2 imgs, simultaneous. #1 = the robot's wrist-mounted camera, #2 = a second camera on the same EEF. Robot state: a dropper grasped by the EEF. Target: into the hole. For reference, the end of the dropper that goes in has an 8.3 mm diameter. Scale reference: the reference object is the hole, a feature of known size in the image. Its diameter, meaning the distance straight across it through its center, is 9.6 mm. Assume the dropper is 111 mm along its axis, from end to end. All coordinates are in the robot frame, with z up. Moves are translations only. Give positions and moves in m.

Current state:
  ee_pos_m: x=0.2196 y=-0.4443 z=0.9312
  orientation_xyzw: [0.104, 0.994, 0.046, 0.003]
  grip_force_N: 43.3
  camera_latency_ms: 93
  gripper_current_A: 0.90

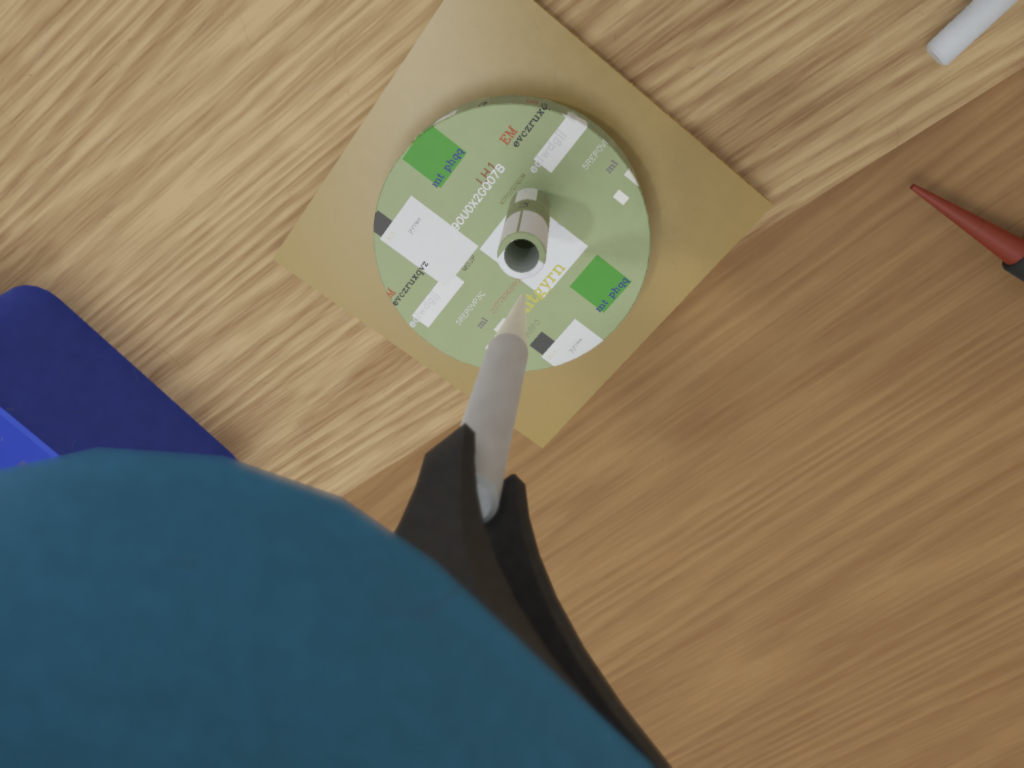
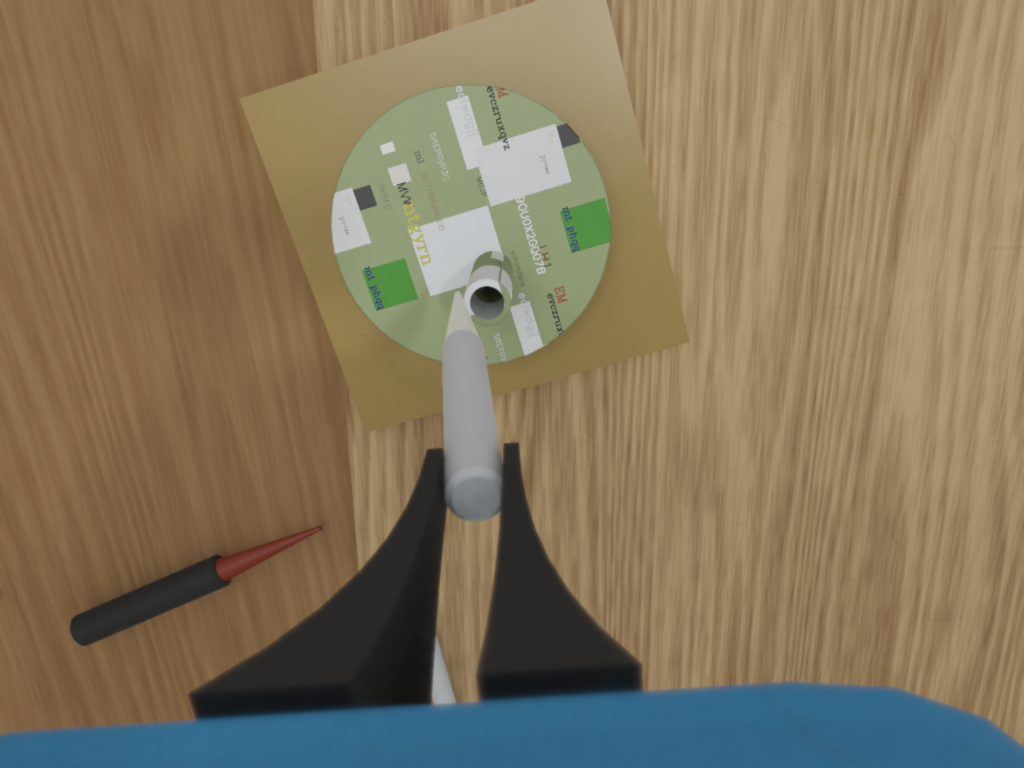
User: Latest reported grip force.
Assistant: 43.3 N
